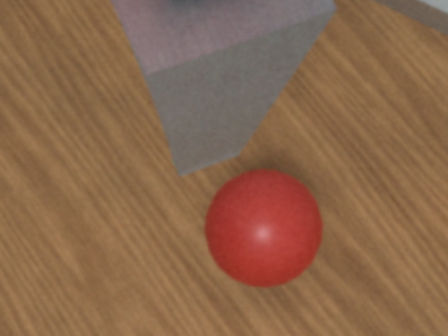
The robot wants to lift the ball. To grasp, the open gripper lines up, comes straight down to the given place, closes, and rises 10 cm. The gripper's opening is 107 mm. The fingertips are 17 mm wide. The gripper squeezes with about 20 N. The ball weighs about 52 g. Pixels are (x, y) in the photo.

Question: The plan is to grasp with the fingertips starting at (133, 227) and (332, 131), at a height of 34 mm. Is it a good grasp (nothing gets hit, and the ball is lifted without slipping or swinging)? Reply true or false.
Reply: false
